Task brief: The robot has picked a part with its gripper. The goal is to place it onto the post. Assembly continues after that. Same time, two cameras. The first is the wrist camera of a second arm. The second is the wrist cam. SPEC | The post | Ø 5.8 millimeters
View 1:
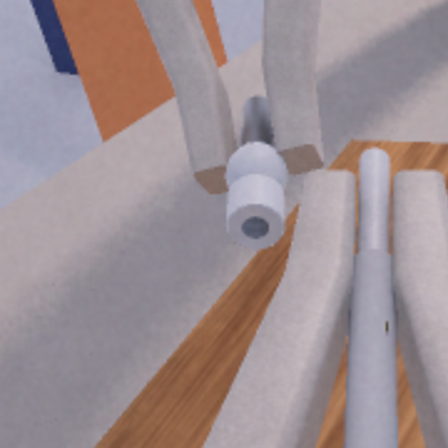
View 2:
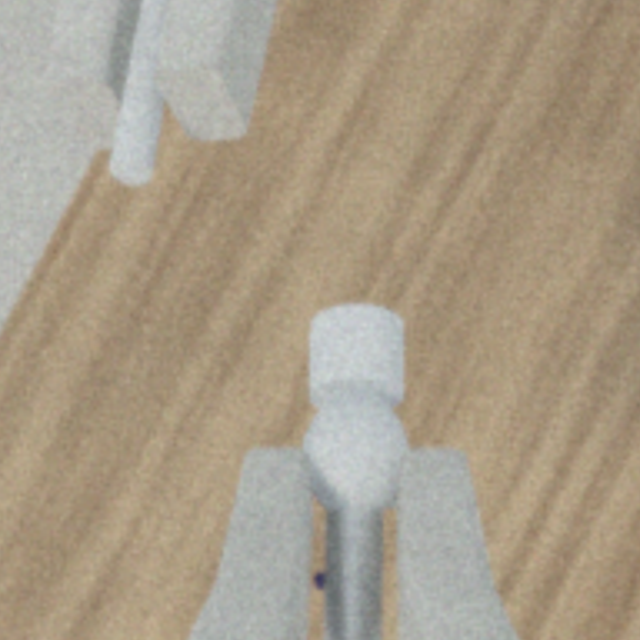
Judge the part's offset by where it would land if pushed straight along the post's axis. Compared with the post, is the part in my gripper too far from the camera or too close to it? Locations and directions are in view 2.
It's too far from the camera.

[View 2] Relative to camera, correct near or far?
Near

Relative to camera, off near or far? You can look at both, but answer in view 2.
Far

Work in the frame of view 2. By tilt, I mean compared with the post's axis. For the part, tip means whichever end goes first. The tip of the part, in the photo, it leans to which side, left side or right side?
left

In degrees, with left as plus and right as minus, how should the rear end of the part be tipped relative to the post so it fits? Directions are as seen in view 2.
+6°

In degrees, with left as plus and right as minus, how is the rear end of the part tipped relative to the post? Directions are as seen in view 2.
-6°

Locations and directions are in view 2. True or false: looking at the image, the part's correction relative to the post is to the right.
False

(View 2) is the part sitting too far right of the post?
yes
